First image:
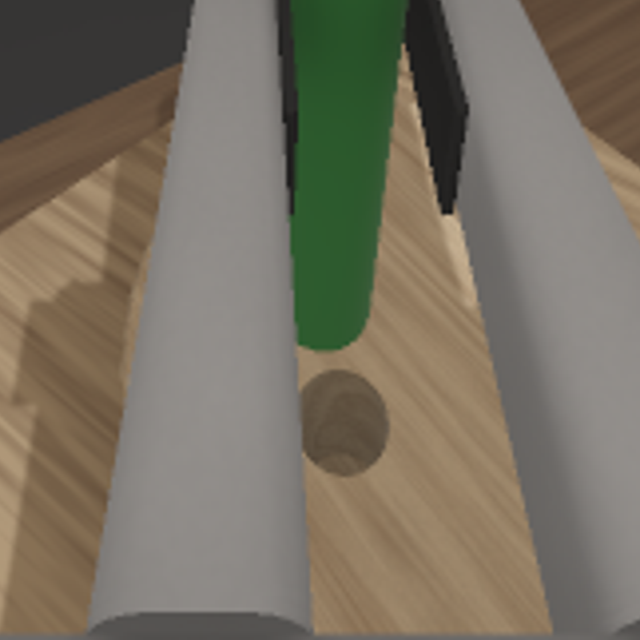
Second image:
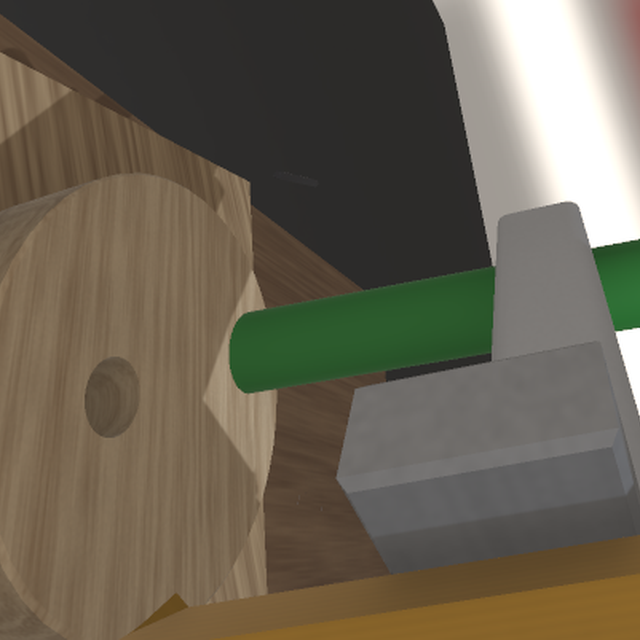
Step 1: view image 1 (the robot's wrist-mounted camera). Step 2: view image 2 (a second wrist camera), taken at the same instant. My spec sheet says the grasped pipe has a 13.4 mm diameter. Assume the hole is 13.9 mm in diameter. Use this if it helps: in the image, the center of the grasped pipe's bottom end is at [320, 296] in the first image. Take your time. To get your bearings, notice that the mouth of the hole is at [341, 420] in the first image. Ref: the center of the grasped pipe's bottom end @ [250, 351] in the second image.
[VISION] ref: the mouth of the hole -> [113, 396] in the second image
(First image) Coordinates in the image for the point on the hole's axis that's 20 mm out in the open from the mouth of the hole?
[339, 330]
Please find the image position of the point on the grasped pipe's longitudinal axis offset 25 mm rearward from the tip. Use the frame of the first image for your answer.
[330, 173]
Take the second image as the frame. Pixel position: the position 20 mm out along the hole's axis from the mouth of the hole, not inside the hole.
[211, 368]
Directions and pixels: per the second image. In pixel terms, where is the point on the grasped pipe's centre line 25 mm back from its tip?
[383, 328]
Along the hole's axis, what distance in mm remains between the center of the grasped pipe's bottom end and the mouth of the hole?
29.7 mm
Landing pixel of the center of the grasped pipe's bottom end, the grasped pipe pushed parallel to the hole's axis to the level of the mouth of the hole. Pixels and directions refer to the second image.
[101, 394]
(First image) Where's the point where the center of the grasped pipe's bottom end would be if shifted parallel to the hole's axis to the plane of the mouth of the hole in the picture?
[324, 434]
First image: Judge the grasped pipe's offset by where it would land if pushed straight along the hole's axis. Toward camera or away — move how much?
1.9 mm away from the camera.
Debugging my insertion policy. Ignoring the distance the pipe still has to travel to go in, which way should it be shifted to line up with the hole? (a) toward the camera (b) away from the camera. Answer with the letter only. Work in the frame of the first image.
b
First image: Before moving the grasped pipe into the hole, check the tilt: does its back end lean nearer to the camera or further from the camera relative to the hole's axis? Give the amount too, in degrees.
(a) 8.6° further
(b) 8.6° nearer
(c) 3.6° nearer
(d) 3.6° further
c
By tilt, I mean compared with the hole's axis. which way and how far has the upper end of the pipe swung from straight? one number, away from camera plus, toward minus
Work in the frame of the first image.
-3.6°
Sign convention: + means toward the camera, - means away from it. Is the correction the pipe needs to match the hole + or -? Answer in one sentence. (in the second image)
The correction is -.
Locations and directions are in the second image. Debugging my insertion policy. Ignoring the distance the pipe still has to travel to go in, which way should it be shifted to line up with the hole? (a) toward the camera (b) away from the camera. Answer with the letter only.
b
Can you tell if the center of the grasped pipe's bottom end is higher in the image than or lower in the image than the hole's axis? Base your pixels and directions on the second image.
higher
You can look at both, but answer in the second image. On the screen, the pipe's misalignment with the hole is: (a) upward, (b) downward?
(a) upward
